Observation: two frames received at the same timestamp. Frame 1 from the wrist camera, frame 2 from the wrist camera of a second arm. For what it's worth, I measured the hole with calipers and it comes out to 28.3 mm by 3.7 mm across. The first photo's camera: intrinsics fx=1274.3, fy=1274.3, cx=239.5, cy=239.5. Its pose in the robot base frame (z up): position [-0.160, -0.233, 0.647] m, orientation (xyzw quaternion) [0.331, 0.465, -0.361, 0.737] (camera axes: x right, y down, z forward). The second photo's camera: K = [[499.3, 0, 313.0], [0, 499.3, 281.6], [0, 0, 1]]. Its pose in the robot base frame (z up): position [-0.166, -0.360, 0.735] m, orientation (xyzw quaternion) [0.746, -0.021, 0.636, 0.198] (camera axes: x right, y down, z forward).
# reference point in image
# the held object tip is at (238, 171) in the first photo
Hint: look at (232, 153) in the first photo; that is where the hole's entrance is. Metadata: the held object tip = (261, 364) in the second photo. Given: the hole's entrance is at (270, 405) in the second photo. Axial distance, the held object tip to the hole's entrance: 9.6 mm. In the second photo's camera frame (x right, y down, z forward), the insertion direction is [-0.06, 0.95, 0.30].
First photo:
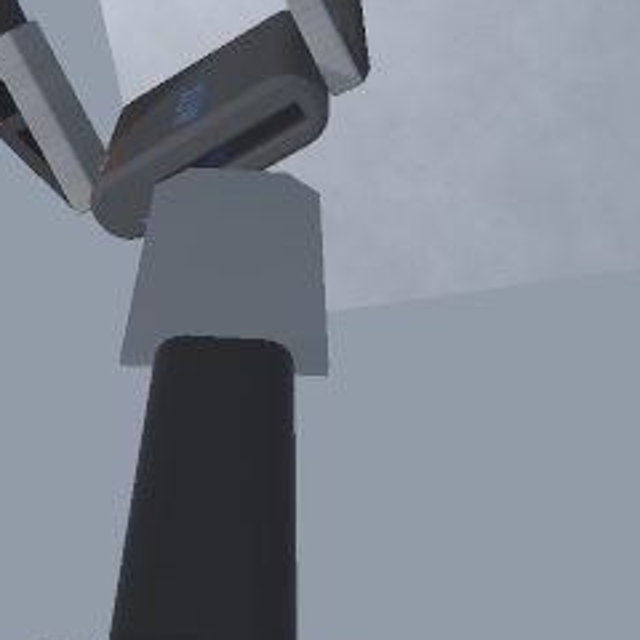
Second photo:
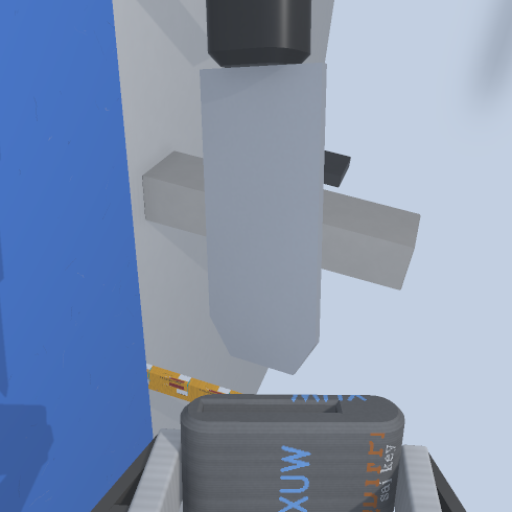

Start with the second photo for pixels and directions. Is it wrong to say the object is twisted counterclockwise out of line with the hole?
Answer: Yes

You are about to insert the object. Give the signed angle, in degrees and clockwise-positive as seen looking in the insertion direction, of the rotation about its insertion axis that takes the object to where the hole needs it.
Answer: -36°

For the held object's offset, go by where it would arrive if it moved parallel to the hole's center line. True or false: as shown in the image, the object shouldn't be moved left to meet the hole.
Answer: True

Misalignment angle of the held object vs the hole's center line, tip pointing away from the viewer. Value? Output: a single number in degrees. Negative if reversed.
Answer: -1

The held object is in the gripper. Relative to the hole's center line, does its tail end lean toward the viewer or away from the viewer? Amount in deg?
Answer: 1° away

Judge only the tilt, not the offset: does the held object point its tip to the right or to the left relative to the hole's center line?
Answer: right

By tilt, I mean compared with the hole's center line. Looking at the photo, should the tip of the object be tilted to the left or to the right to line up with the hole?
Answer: To the left.
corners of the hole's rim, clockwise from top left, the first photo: (158, 183), (296, 103), (308, 121), (171, 199)
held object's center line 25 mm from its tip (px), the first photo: (233, 245)
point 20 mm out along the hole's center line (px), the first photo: (223, 207)
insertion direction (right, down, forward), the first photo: [0.07, -0.49, 0.87]
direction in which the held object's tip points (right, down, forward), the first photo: [0.03, -0.48, 0.88]
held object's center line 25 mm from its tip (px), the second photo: (260, 244)
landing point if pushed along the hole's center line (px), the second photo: (260, 405)
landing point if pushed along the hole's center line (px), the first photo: (242, 147)
